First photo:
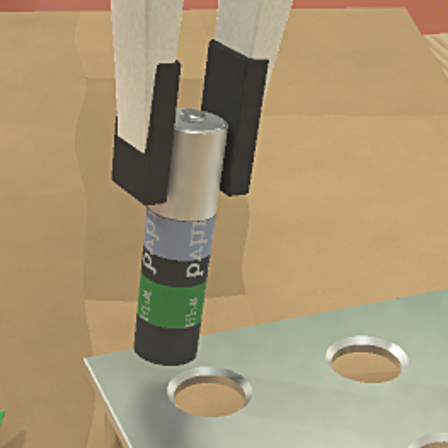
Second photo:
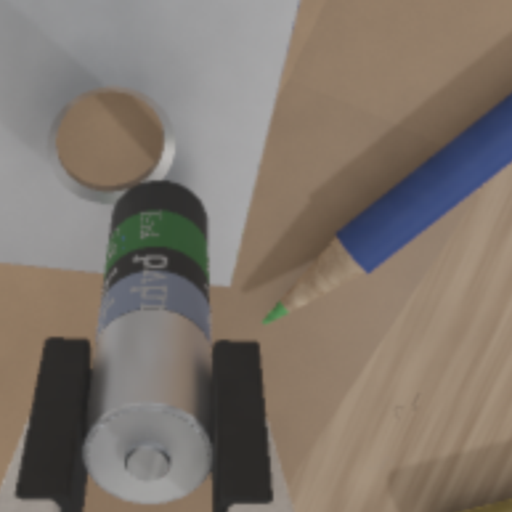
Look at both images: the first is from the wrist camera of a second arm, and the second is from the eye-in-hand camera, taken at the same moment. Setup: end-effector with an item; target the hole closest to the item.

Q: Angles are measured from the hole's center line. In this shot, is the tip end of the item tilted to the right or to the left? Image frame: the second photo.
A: It's tilted to the right.

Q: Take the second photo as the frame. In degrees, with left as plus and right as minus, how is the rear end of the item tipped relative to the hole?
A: +8°

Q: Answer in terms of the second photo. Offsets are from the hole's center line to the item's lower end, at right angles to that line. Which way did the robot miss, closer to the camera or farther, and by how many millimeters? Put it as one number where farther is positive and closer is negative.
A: +10.2 mm

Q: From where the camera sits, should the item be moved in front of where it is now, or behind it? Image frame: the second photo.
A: in front

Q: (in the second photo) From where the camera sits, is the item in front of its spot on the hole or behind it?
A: behind

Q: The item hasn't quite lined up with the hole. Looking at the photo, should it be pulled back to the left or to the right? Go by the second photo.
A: It should be pulled back to the left.

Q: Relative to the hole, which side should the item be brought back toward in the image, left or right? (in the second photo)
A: Left

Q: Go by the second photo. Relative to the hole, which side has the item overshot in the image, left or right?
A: Right
